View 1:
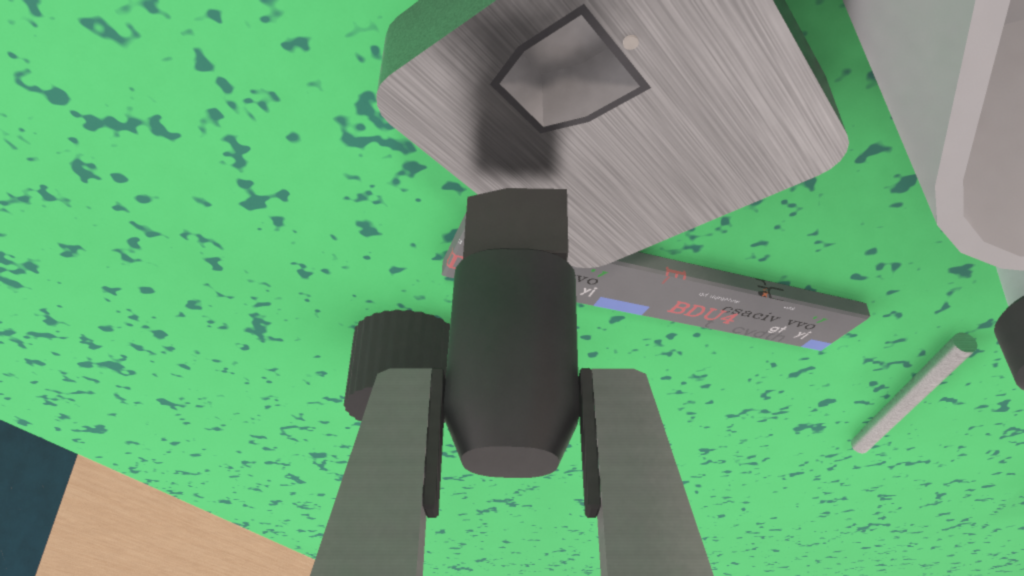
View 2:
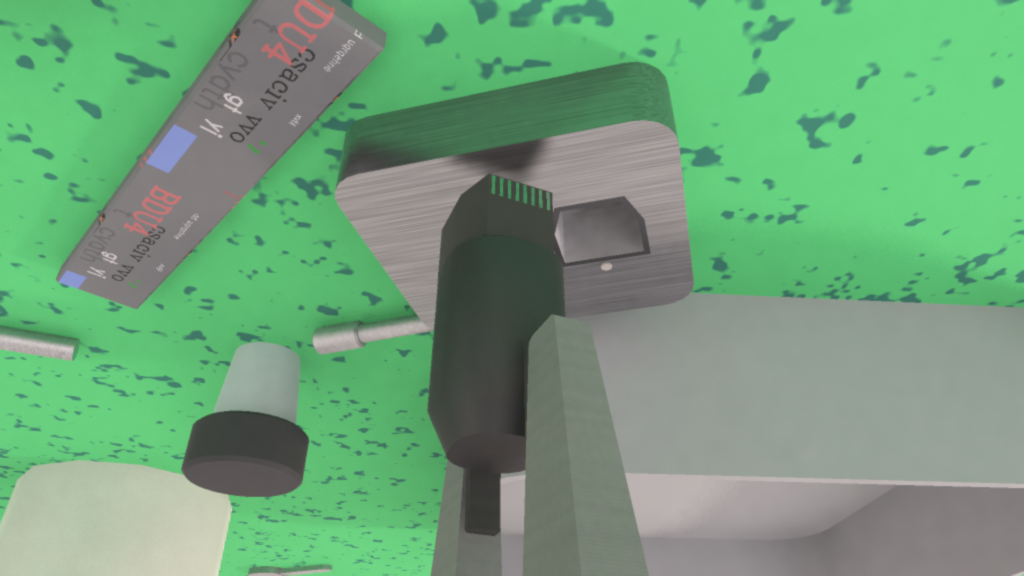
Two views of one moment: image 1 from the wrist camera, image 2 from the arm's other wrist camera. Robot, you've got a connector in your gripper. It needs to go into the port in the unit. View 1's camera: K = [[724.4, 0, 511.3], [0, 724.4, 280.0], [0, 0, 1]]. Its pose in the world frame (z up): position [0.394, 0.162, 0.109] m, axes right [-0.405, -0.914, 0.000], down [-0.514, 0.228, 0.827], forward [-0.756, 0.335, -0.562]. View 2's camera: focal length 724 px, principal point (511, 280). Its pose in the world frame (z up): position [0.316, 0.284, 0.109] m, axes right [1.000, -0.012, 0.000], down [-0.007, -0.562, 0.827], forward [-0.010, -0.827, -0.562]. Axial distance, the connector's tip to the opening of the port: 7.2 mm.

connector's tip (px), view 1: (516, 217)
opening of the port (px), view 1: (565, 80)
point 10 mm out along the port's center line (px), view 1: (568, 132)
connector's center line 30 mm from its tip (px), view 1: (511, 395)
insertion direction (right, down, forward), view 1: [0.00, -0.83, 0.56]
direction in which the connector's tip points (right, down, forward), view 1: [0.02, -0.84, 0.55]
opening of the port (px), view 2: (597, 232)
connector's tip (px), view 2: (501, 212)
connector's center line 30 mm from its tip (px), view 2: (498, 386)
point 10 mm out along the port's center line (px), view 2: (601, 279)
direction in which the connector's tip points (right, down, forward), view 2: [0.01, -0.81, 0.59]
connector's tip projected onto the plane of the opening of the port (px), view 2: (502, 177)
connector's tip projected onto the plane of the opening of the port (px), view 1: (516, 182)

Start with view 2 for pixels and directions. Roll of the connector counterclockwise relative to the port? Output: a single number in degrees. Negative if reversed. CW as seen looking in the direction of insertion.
-38

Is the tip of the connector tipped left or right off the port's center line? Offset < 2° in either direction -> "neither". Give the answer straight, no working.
neither

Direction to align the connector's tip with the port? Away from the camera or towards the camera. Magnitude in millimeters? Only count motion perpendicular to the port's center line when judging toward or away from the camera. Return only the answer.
away, 15.5 mm

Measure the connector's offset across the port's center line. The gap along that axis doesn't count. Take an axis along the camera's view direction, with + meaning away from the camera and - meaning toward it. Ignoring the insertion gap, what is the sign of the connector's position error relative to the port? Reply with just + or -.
-

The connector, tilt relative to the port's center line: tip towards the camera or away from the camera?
away

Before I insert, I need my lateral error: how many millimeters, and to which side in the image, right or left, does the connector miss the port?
15.5 mm, left

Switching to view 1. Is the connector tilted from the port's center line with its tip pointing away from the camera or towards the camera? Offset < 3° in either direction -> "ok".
ok
